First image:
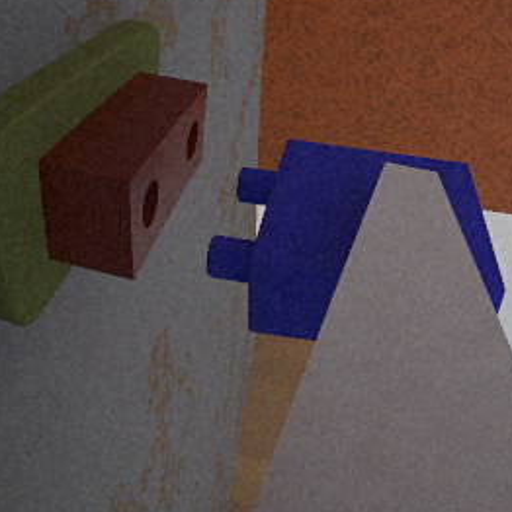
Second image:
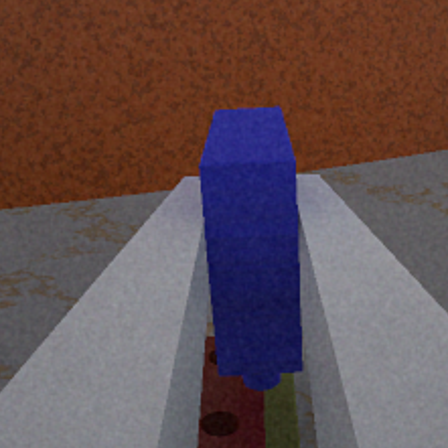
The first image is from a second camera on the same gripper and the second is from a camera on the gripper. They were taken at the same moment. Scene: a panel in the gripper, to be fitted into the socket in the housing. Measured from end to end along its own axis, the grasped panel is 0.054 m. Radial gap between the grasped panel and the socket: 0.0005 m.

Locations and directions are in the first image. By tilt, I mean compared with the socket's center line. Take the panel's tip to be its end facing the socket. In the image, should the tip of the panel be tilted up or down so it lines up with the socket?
up
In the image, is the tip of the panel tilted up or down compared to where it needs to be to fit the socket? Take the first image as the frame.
down
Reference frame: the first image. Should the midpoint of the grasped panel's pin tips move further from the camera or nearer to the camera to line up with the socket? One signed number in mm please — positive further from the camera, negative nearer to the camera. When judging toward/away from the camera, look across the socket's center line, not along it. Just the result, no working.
-5.9
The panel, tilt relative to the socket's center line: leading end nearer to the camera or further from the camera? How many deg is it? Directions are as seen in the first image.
further, 1 degree
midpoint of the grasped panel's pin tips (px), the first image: [226, 216]
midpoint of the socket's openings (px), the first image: [173, 169]
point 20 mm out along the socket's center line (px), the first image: [266, 186]
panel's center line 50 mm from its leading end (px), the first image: [457, 246]
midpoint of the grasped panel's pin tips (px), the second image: [260, 347]
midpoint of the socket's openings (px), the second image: [222, 387]
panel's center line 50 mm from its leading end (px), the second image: [248, 148]
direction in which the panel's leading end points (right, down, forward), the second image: [0.05, 0.98, 0.18]
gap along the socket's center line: 11.8 mm
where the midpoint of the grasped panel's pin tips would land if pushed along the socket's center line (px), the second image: [261, 385]
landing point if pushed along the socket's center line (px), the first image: [173, 206]
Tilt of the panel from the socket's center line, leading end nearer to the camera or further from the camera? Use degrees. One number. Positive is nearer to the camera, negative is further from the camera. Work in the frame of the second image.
0
